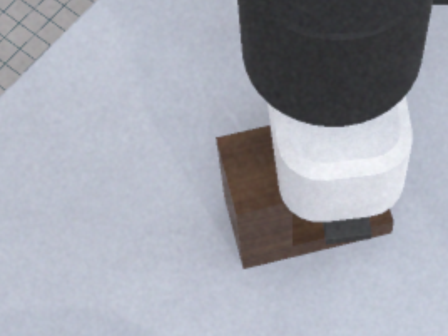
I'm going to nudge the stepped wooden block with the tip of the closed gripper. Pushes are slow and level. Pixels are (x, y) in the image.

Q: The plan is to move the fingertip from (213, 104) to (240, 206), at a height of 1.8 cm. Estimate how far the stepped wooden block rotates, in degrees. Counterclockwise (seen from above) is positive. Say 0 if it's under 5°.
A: 41
